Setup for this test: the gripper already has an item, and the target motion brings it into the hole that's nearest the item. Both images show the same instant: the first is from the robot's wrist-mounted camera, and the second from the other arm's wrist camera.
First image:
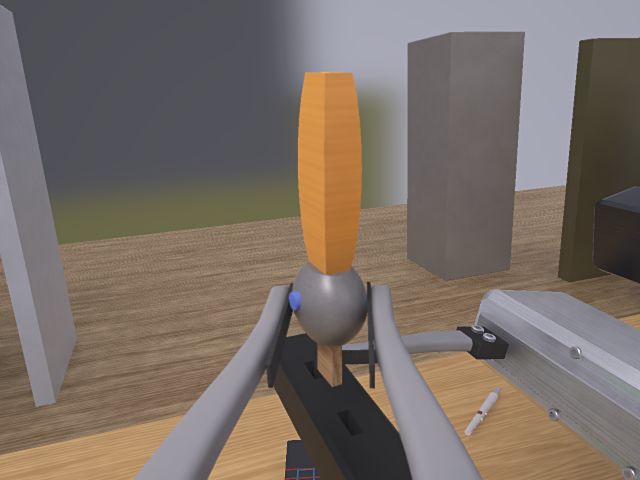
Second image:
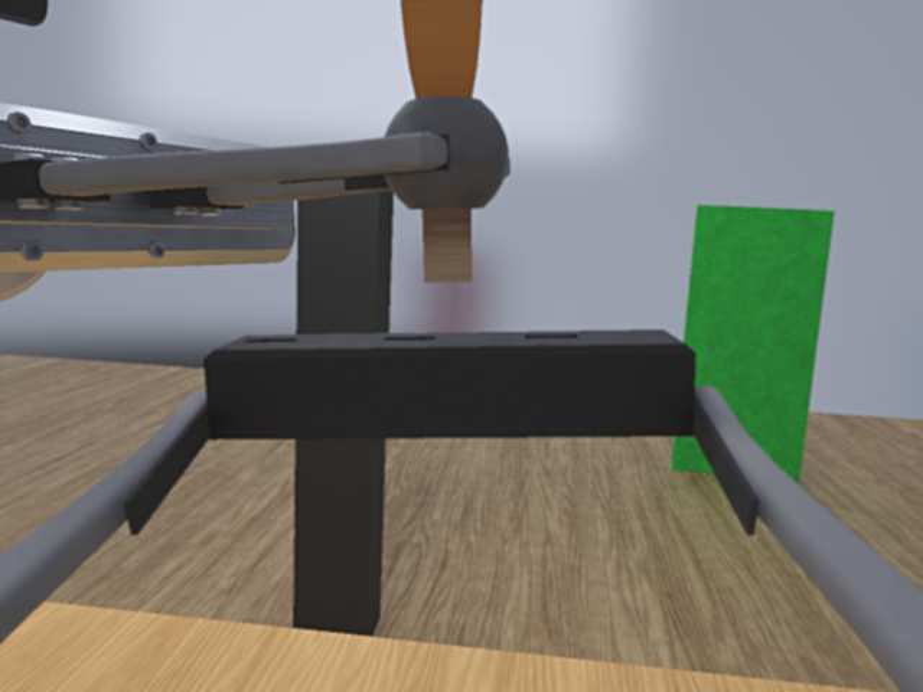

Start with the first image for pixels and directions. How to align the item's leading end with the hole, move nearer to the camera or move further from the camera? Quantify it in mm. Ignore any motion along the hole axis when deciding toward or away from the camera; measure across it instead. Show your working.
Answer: The first image: leading end at (329, 376), hole at (349, 422)
The second image: leading end at (448, 281), hole at (410, 338)
Let g be the gap along the axis, d the offset away from the first image's camera, and s the offset to the right in the first image
s ≈ -5.5 mm
In the first image it looks 11.3 mm out along the axis: 0.77 g + 0.64 d + 0.02 s = 11.3
In the second image it looks 10.4 mm out along the axis: 0.99 g - 0.08 d - 0.14 s = 10.4
Solving: g = 10.2 mm, d = 5.6 mm
=> Nearer, 5.6 mm
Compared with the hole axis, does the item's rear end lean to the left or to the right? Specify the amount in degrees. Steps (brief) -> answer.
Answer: Leading end at (329, 376)
50 mm back along its center line: (328, 196)
If it were straight, that would be at (328, 196)
The difference has a component of 0.0 px to the left
At about 4.25 px/mm, that's 0.0 / 4.25 = 0.0 mm
Its rear end leans asin(0.0 / 50) = 0° that way
=> 0°
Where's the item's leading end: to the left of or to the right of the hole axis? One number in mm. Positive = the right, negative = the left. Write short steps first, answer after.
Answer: Leading end at (329, 376), hole at (349, 422)
Gap along the axis ≈ 10.2 mm
Pushed straight in, it lands at (329, 408)
Its miss has a component of 20.4 px to the left
Scale that way ≈ 3.7 px/mm
Offset = 20.4 / 3.7 = 5.5 mm
=> -5.5
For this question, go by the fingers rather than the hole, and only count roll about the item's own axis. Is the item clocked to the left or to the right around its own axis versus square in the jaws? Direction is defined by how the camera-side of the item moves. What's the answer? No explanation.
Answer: Right
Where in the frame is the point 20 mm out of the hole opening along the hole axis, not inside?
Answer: (350, 357)
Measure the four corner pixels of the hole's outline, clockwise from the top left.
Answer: (336, 412), (348, 409), (364, 432), (351, 436)
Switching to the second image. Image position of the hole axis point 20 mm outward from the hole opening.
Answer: (406, 229)
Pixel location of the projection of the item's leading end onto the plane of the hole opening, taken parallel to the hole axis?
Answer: (449, 335)
